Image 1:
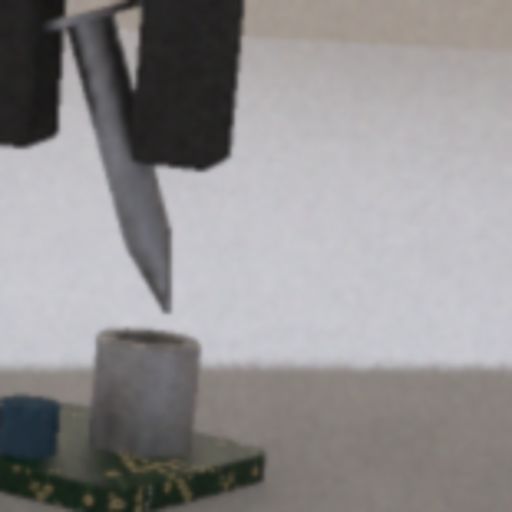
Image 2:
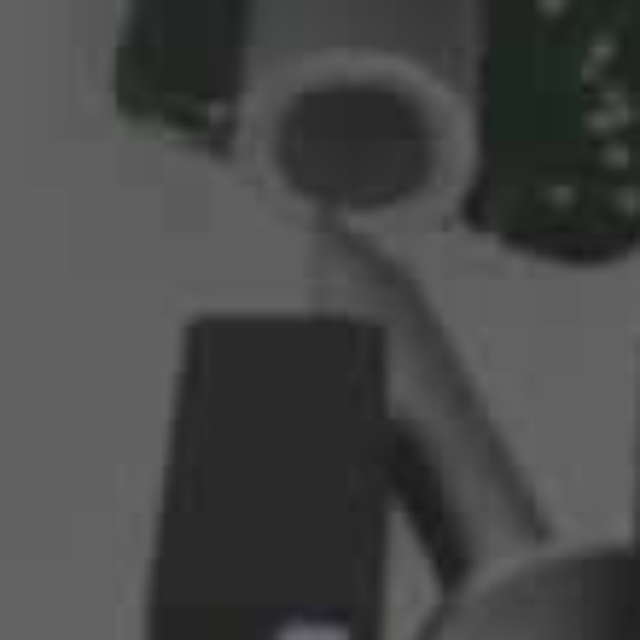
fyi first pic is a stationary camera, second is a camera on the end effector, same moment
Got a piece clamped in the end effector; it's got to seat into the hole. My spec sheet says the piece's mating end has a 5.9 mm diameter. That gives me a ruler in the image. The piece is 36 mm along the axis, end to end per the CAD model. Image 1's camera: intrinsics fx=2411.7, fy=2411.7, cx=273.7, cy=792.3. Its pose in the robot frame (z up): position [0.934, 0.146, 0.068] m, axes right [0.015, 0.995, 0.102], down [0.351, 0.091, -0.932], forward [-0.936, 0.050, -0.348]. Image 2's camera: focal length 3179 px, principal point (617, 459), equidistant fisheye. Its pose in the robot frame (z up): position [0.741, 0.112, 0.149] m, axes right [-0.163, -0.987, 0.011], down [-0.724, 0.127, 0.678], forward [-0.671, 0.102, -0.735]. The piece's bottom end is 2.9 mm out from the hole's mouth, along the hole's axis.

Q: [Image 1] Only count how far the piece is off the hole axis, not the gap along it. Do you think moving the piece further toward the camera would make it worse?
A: No
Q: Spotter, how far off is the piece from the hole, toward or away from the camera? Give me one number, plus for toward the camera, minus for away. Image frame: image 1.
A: -1.2 mm
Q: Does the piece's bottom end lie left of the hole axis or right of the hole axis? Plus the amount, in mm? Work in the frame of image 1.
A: 2.0 mm right
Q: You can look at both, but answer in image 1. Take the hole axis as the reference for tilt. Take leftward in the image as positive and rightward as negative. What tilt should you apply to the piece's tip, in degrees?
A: 20.0°
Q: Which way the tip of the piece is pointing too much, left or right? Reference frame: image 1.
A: It points too much to the right.
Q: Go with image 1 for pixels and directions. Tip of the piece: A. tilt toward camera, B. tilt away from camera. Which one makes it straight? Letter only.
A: B
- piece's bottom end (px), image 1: (167, 313)
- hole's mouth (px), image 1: (149, 337)
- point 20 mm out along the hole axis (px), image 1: (163, 166)
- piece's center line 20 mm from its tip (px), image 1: (123, 146)
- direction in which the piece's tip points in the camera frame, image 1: [0.25, 0.92, 0.31]
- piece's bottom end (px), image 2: (319, 212)
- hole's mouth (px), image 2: (353, 154)
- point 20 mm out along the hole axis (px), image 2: (331, 409)
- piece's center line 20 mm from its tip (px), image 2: (439, 448)
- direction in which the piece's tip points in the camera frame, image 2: [-0.35, -0.62, 0.70]
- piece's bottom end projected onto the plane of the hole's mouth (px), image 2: (322, 178)
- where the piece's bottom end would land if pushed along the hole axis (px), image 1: (165, 337)
